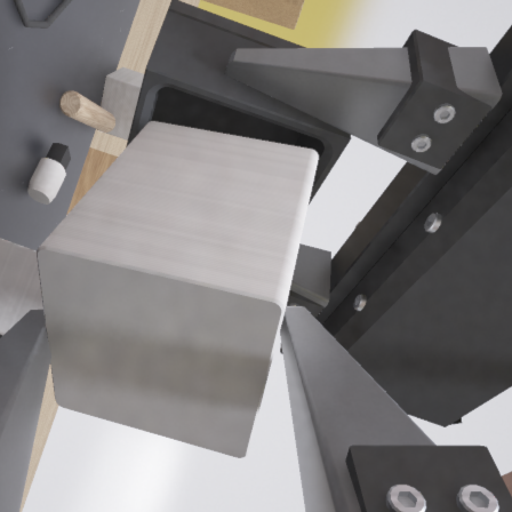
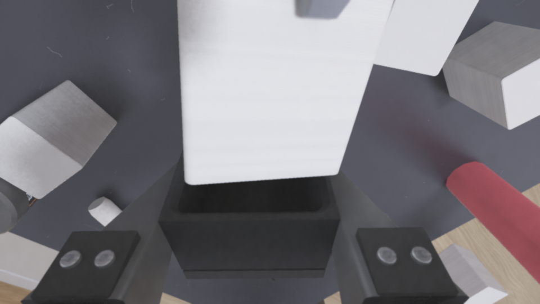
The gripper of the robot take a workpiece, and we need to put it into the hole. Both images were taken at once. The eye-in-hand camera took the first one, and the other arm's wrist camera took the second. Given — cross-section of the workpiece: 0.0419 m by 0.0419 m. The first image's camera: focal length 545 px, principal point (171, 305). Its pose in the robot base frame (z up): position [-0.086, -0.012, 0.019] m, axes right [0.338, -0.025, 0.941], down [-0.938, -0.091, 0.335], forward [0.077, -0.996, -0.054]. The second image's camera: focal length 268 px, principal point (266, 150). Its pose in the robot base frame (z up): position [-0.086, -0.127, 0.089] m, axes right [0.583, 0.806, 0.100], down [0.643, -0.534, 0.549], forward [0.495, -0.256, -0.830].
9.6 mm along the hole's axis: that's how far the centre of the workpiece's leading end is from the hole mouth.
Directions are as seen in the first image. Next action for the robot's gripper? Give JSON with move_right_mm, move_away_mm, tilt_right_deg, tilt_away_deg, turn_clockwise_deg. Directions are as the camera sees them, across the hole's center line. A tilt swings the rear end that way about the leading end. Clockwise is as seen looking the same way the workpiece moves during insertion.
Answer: {"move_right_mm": -2.6, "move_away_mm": -0.1, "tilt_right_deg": 8, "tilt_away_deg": 10, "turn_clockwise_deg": 15}
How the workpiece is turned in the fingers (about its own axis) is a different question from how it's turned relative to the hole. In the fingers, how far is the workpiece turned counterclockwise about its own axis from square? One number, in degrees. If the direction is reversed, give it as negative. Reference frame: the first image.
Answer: -6
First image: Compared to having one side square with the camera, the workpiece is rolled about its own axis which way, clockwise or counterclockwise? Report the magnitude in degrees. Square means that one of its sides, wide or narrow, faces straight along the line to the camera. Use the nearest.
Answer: 15 degrees counterclockwise
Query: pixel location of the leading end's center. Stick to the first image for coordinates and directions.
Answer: (220, 211)
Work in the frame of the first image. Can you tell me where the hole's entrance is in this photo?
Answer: (214, 186)
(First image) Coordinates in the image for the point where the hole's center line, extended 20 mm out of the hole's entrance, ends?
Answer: (206, 237)
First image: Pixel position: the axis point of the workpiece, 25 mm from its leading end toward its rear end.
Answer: (195, 265)
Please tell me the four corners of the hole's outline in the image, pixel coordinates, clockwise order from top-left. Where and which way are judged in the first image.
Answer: (157, 87), (329, 147), (259, 262), (121, 218)
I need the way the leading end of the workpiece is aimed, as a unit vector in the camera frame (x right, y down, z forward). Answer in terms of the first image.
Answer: [0.29, -0.61, 0.74]
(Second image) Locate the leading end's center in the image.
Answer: (251, 140)
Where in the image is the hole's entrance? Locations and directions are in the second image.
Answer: (252, 156)
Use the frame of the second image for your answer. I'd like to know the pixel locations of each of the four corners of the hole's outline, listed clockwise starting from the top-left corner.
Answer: (200, 121), (307, 119), (325, 207), (173, 209)
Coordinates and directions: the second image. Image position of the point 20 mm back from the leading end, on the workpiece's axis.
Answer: (258, 78)
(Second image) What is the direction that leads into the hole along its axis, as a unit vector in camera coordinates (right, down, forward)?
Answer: [0.02, 0.75, 0.67]
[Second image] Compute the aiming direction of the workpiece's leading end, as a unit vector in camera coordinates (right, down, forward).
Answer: [-0.12, 0.85, 0.51]
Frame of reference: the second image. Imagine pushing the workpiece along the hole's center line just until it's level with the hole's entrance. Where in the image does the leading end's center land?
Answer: (253, 161)
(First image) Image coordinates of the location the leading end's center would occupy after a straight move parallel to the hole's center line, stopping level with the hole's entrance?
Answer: (224, 188)
